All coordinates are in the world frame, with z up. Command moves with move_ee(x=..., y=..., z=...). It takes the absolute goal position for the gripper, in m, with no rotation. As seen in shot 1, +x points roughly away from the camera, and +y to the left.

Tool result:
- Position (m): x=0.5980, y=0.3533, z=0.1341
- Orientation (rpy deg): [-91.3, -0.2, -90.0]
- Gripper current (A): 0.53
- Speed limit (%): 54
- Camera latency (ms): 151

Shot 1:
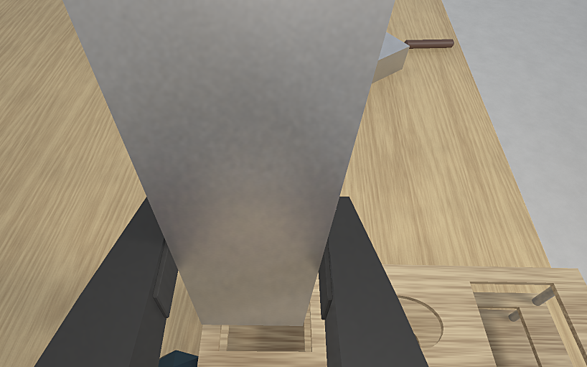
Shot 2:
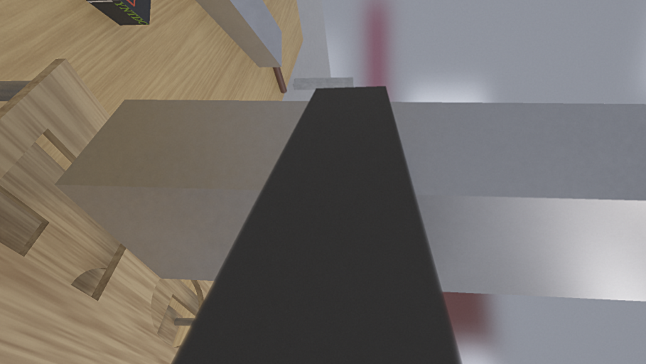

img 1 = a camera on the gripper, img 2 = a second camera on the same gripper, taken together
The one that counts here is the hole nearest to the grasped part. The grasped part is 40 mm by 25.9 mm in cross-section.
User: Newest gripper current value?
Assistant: 0.53 A

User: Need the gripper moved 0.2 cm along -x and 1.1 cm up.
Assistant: move_ee(x=0.5960, y=0.3533, z=0.1451)
